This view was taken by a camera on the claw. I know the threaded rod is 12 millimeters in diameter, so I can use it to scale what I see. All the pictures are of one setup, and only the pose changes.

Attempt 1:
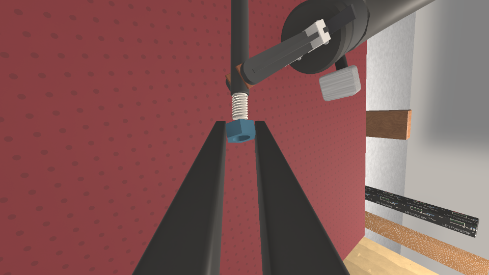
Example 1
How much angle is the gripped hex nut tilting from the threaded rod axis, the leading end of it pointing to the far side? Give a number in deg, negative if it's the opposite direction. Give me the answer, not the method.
10
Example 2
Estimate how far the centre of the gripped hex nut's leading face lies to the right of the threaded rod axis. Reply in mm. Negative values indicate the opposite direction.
-0.6
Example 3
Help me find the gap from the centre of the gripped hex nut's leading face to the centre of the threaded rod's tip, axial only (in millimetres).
5.4

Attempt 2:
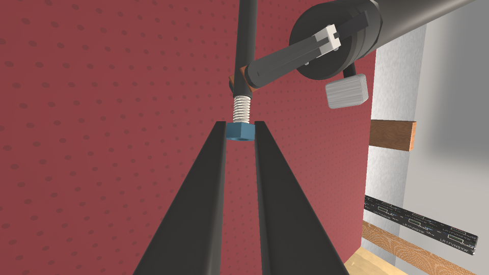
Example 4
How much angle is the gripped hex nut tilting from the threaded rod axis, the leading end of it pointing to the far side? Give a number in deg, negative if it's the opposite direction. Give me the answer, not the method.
0
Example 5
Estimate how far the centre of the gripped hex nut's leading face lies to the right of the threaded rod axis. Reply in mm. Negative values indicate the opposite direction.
0.0
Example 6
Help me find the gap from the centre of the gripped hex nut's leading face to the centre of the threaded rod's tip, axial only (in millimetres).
1.5

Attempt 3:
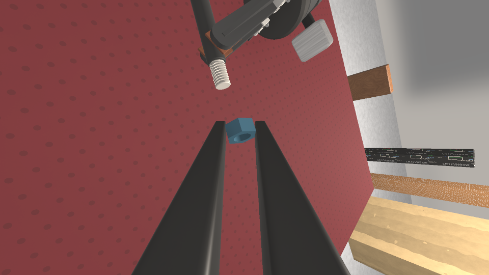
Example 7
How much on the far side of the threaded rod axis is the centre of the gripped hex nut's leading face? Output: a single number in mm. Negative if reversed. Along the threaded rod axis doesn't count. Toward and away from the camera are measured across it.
-2.2
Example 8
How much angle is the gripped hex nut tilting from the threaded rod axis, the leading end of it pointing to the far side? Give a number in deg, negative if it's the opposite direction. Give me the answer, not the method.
15
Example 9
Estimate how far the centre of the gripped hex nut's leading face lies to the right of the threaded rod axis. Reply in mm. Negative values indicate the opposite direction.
3.4
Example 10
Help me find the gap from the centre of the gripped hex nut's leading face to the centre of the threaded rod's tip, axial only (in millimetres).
31.4

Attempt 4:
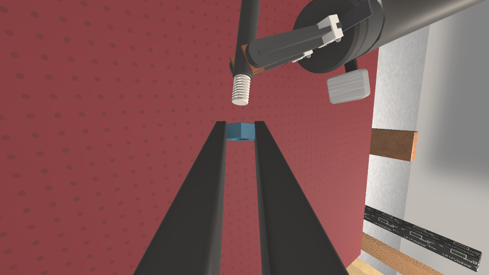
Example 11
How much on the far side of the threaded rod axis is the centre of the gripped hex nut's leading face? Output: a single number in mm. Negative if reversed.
4.9
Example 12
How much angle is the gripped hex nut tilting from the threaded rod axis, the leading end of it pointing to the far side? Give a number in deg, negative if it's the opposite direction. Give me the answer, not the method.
-2
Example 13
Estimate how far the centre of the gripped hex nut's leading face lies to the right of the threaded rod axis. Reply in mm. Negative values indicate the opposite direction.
2.0
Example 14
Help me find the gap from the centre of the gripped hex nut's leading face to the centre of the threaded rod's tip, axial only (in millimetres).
14.8
